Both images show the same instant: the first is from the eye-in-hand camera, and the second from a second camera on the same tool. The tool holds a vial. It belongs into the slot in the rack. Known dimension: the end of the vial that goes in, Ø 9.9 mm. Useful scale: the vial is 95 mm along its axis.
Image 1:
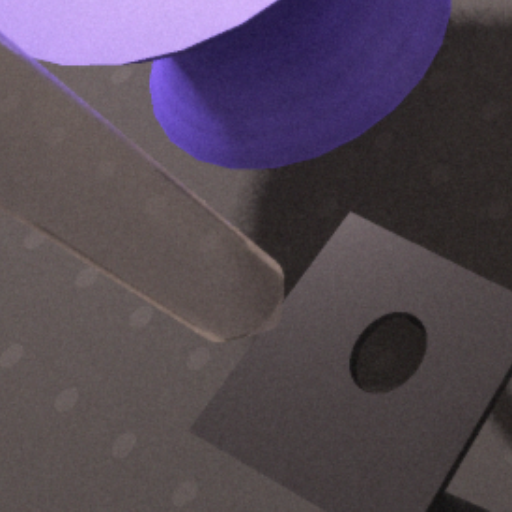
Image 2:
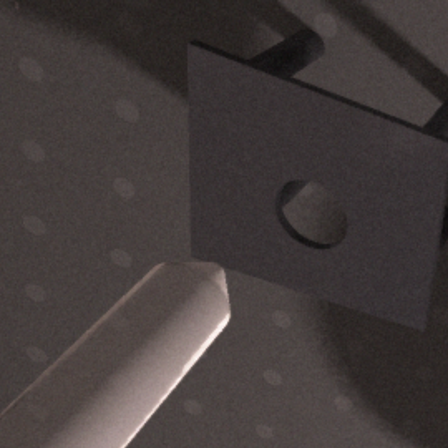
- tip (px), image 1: (270,319)
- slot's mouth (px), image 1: (388,351)
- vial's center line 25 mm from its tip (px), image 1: (174,249)
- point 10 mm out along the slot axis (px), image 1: (364,335)
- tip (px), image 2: (214,270)
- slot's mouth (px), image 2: (311,215)
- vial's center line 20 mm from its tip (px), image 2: (152,337)
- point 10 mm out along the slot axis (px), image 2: (292,235)
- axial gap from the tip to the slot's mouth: 37.6 mm
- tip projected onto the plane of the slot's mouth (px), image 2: (301,188)
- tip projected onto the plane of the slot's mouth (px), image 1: (379,383)
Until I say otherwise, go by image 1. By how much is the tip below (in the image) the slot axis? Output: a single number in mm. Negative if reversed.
+4.5
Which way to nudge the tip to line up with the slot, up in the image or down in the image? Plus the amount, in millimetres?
4.5 mm up
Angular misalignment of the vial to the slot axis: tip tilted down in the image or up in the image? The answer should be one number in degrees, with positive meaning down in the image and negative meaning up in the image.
+2.4
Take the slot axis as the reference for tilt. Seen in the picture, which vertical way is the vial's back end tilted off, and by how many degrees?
Up, 2.4°
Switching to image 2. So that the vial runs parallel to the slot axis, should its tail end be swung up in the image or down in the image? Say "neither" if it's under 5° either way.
neither
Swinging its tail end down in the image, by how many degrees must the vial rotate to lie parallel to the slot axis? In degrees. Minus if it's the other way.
-2.4
